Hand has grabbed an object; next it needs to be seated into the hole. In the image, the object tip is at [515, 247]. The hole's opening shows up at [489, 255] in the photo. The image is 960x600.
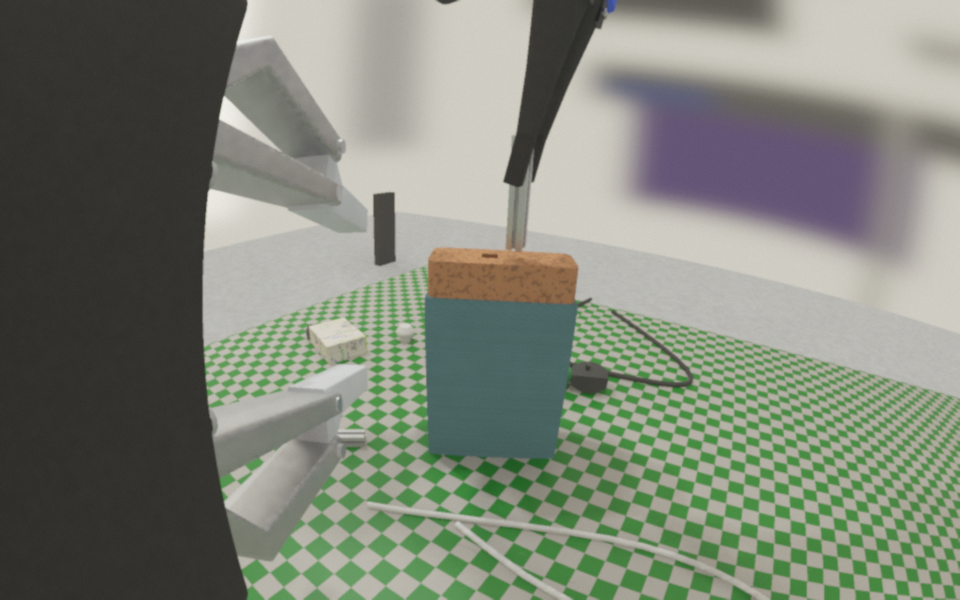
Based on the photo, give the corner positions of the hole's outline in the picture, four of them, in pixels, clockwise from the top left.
[481, 253], [497, 254], [498, 258], [481, 257]
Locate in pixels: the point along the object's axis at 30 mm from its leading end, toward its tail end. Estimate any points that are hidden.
[518, 203]
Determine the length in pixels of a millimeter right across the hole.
1.6
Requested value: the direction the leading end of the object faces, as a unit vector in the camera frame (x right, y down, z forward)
[-0.03, 0.79, 0.61]
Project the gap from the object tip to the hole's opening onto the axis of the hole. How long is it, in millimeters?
7.2 mm
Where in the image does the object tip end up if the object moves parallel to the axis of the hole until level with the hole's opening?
[515, 258]
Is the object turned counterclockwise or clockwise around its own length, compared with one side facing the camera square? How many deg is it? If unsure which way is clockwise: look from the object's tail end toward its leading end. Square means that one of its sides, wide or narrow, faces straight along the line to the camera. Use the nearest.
Can't tell exactly from this view: probably between 33 degrees clockwise and 3 degrees clockwise. A closer look or another angle would help.
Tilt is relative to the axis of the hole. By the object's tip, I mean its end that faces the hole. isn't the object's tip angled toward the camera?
no
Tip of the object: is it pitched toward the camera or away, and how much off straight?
Away, 17°
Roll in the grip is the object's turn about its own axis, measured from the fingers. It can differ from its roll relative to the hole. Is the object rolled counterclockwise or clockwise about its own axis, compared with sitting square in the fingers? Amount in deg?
Hard to tell from this view: probably between 22 degrees clockwise and 8 degrees counterclockwise. I'd look again from closer, or from another side.
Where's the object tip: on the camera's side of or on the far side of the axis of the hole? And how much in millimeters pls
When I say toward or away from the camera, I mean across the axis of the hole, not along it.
Hard to tell from this view: somewhere between 9.0 mm to the camera's side and 2.0 mm to the far side. I'd look again from closer, or from another side.
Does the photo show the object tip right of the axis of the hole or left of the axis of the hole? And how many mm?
right, 16.0 mm
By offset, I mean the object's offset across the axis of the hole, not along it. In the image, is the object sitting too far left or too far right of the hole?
Right
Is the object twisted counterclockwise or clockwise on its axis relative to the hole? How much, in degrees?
Hard to tell from this view: somewhere between 30 degrees clockwise and 0 degrees. I'd look again from closer, or from another side.
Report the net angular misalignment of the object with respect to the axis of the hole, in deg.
17 degrees
